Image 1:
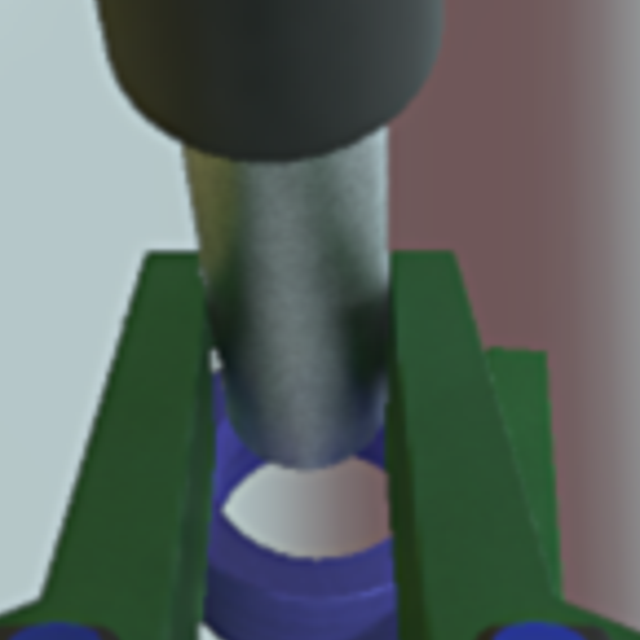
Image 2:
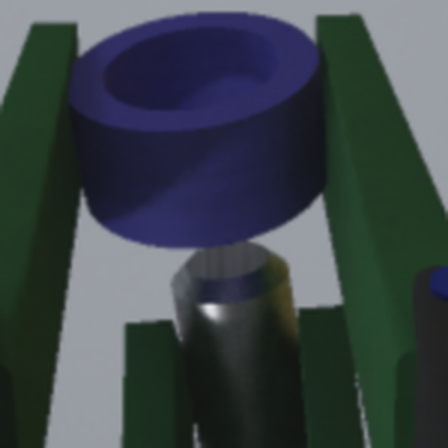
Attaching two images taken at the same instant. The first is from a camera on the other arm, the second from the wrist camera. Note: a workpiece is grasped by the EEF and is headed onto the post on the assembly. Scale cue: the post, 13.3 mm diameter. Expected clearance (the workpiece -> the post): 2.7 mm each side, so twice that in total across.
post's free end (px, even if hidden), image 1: [307, 404]
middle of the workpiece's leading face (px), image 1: [319, 461]
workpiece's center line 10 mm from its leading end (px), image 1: [319, 519]
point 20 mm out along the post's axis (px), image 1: [315, 495]
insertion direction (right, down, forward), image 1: [-0.04, -0.49, -0.87]
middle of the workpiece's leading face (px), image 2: [207, 179]
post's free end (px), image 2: [227, 259]
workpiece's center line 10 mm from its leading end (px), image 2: [195, 98]
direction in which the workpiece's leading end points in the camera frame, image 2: [0.13, 0.91, 0.39]
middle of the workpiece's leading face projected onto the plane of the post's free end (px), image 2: [220, 263]
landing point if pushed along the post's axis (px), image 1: [315, 413]
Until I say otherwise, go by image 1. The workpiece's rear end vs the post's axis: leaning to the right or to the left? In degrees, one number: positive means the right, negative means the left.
-2
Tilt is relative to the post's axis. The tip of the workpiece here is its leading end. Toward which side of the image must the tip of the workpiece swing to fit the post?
Left
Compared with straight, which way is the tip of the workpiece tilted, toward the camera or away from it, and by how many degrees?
Away from the camera, 9°
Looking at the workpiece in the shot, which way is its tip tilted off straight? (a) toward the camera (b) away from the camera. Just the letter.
b
